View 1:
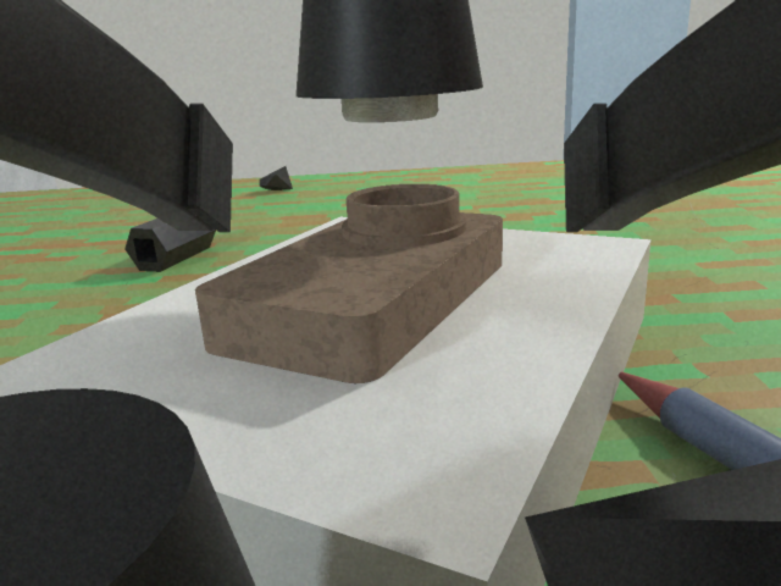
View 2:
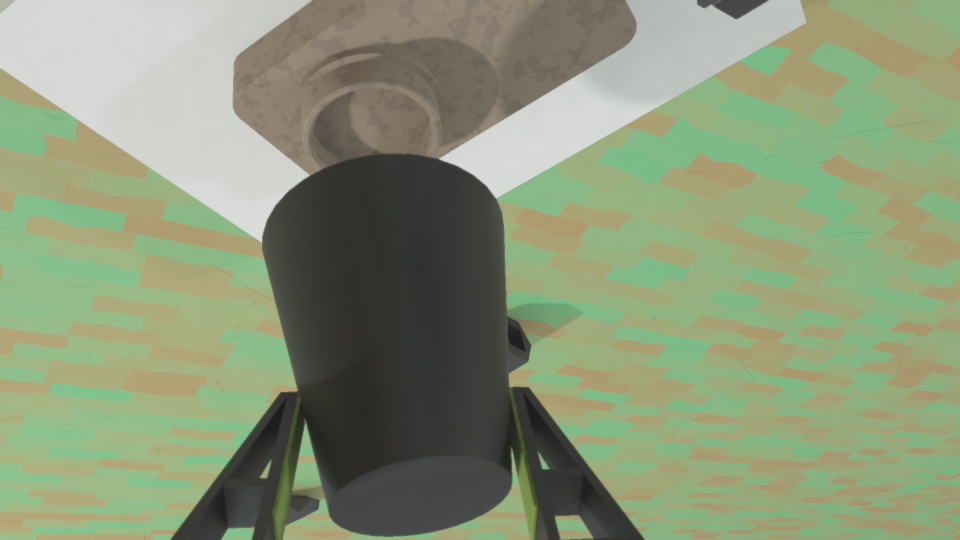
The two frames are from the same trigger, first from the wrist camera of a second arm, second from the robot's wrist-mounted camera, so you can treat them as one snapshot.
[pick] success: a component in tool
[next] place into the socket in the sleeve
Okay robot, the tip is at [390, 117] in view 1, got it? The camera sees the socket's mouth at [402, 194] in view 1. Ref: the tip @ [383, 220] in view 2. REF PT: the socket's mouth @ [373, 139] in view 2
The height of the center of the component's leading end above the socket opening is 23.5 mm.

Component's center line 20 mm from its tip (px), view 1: [387, 49]
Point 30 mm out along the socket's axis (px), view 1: [397, 96]
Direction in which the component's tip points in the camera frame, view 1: [0.05, 0.93, 0.36]
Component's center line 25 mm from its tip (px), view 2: [394, 300]
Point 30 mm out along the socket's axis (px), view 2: [385, 223]
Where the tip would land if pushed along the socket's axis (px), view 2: [374, 156]
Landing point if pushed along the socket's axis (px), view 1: [394, 191]

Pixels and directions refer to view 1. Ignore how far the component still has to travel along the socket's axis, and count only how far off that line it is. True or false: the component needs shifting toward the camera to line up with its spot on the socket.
True

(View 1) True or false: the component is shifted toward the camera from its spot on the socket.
False
